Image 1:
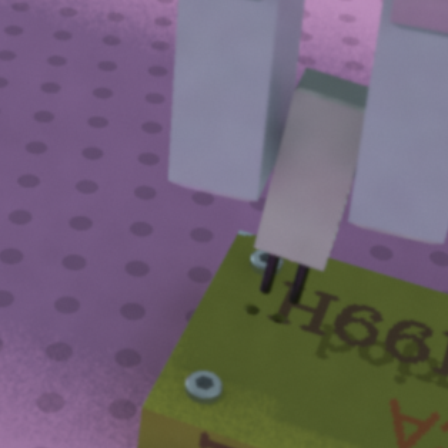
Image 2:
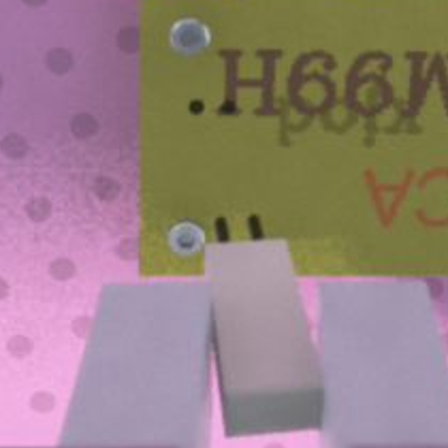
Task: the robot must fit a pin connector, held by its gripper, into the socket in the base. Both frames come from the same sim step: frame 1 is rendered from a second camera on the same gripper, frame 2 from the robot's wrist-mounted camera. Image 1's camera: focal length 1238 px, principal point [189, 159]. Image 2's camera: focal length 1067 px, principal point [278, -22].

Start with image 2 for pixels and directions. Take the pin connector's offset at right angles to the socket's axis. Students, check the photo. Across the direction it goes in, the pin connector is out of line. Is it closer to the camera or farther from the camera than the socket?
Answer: Farther
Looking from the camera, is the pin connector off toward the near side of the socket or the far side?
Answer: Far side
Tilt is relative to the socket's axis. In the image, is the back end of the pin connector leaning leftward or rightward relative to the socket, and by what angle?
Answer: Rightward, 4°
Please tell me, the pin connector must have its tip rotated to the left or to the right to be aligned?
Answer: To the right.
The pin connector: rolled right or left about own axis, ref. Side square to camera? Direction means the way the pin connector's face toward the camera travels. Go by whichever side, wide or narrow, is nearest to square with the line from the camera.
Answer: Right
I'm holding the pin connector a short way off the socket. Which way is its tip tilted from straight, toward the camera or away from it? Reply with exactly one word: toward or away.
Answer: toward
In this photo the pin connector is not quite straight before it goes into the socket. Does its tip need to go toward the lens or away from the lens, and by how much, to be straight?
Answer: Away from the lens, 2°
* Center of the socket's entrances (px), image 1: [265, 312]
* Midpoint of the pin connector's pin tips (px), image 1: [279, 295]
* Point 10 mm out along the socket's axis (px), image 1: [276, 252]
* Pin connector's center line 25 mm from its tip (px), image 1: [328, 124]
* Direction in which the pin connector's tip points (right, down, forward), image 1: [-0.15, 0.77, 0.62]
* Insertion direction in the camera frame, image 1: [-0.10, 0.81, 0.58]
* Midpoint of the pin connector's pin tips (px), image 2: [237, 221]
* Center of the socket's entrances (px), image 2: [212, 108]
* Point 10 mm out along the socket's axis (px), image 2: [213, 145]
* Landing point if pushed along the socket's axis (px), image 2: [234, 175]
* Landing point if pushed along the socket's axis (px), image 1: [266, 362]
